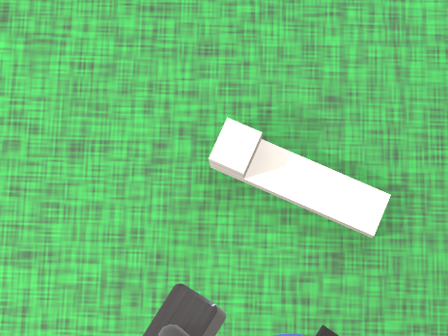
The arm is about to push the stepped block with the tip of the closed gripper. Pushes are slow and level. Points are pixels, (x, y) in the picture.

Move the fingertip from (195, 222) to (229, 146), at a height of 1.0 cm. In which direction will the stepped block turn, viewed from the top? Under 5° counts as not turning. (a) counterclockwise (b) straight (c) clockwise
c
